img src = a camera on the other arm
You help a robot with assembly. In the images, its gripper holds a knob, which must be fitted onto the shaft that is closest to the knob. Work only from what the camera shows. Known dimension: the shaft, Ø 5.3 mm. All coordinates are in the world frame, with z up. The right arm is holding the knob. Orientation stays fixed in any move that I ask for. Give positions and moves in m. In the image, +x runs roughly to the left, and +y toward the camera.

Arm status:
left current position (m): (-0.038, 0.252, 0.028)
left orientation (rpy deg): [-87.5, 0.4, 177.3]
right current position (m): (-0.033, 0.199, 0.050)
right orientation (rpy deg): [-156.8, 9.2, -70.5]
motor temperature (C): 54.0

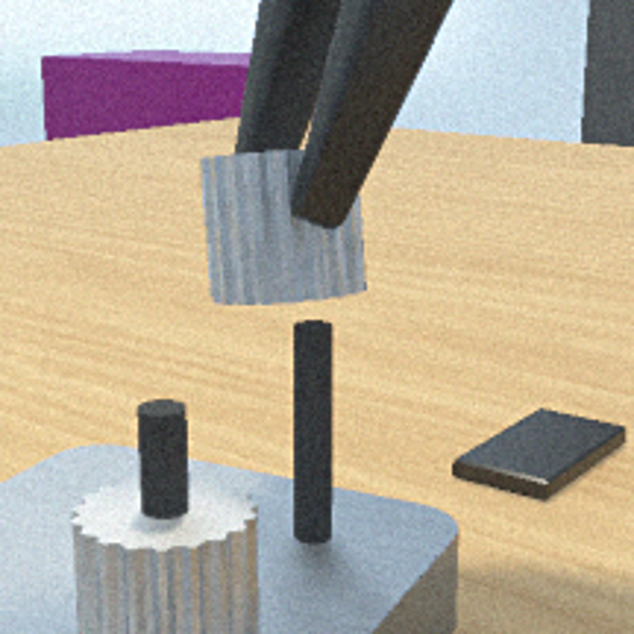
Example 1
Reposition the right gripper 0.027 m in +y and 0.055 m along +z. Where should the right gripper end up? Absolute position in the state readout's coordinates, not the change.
(-0.033, 0.226, 0.105)
